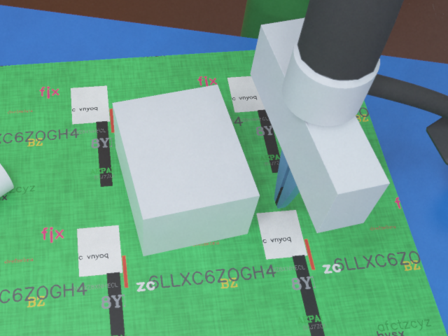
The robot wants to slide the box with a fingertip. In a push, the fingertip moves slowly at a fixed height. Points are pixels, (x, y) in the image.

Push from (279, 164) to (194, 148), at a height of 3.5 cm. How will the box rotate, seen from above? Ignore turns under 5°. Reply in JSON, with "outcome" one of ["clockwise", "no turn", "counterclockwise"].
{"outcome": "counterclockwise"}
